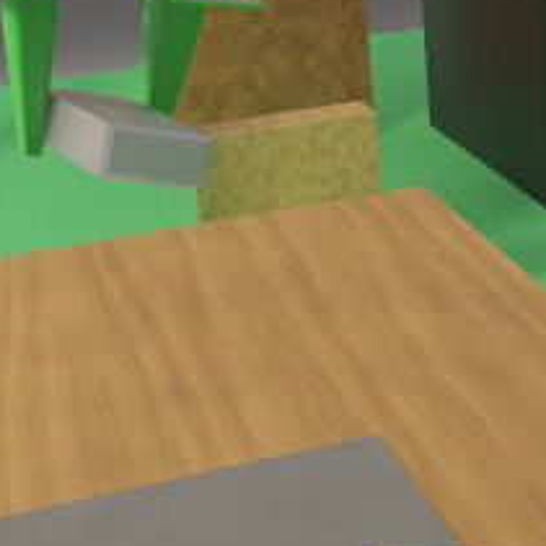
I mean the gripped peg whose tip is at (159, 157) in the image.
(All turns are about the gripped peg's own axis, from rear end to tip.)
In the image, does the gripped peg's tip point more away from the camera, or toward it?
toward
